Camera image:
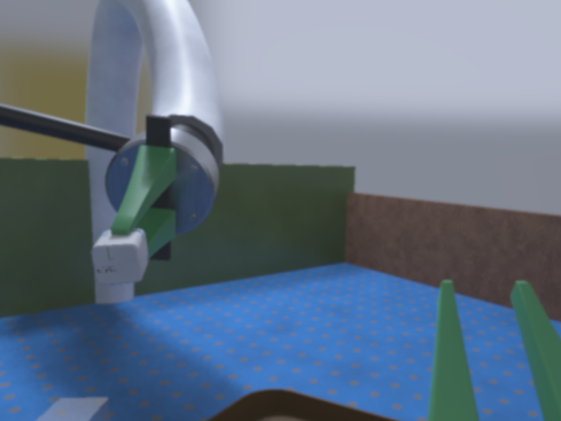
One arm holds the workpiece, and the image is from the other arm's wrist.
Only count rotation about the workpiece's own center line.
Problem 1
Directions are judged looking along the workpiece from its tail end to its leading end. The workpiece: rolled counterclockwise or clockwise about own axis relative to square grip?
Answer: clockwise
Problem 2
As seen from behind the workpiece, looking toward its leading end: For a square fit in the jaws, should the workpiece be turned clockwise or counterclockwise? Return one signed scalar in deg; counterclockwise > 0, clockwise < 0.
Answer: +6
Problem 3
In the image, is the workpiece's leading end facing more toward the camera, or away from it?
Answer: toward
